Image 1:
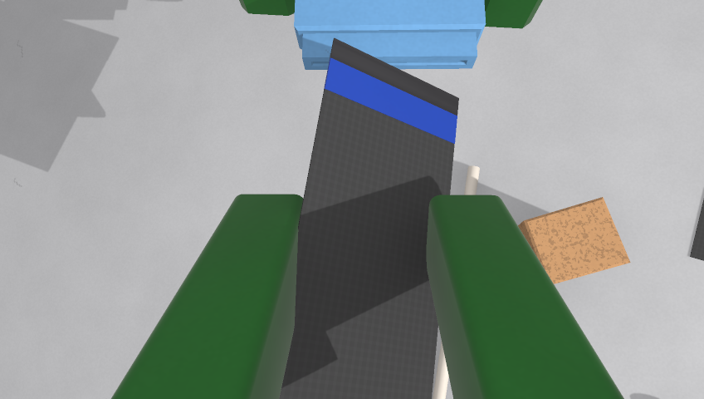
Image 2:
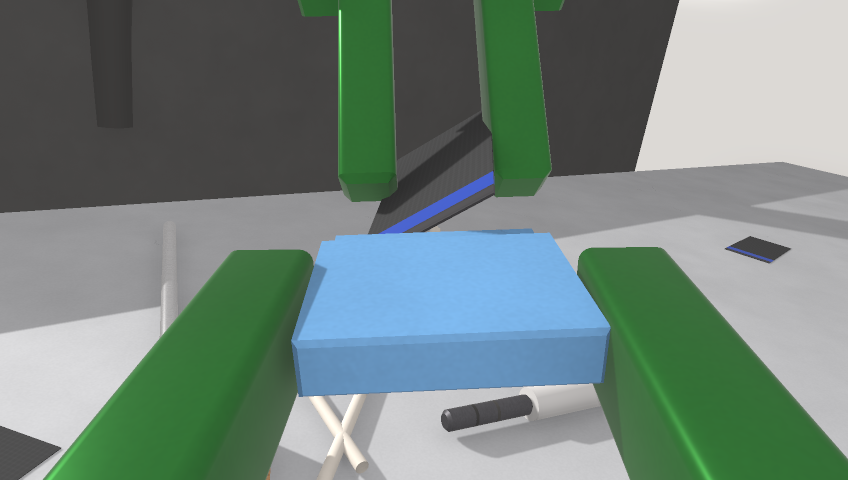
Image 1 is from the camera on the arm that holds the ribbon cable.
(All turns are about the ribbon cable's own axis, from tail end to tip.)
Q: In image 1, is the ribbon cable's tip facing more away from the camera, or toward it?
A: away
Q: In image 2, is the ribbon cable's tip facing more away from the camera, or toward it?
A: toward
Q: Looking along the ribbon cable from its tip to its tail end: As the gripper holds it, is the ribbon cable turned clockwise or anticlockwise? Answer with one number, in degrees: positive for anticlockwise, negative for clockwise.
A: 31.5
